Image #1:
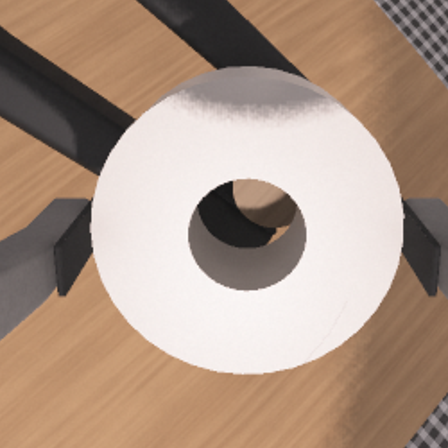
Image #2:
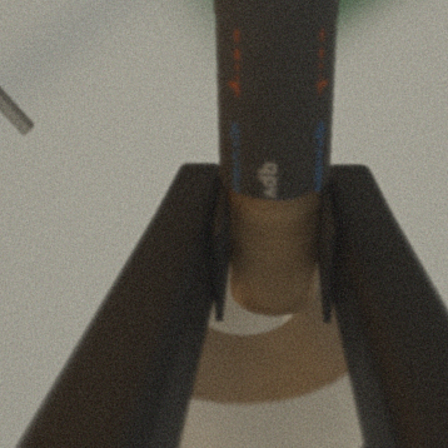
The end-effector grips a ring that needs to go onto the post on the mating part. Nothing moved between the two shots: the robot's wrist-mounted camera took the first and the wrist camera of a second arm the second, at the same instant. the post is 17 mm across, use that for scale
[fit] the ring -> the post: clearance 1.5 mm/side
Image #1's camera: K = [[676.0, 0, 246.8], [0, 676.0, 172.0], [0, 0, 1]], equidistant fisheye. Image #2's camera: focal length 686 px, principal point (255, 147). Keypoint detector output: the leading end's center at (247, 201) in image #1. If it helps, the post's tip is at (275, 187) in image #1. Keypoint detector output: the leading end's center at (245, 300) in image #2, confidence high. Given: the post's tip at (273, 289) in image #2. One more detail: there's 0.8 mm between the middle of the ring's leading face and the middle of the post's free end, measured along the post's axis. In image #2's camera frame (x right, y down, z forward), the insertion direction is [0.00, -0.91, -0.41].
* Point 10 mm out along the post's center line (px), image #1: (277, 201)
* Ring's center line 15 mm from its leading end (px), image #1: (247, 224)
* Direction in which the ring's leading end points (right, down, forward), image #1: [0.00, -0.23, 0.97]
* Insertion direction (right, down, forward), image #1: [0.00, -0.23, 0.97]
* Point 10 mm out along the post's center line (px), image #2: (272, 329)
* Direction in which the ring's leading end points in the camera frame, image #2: [0.00, -0.91, -0.41]
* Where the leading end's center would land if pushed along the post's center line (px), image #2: (245, 297)
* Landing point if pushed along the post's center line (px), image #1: (247, 200)
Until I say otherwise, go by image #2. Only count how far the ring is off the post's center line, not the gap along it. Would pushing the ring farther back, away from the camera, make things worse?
No
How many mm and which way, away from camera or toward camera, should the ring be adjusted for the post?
2.7 mm away from the camera.
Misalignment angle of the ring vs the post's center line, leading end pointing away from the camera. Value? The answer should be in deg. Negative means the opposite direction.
0
